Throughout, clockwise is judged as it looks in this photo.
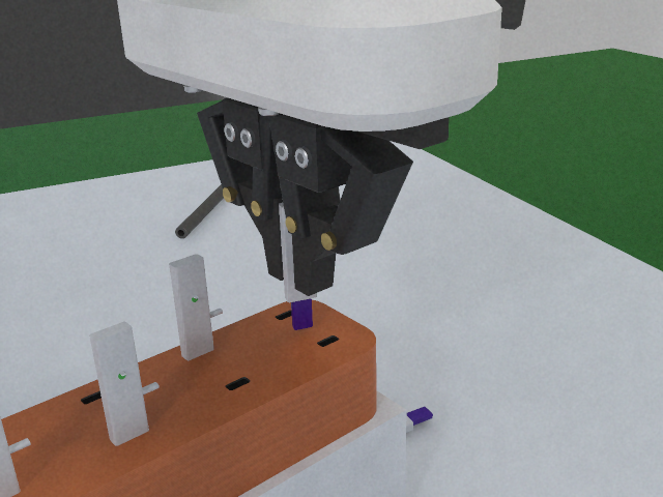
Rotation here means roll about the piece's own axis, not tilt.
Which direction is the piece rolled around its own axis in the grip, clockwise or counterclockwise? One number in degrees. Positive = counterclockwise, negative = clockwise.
-20.5
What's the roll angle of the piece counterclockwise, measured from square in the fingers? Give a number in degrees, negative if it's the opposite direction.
-20.5
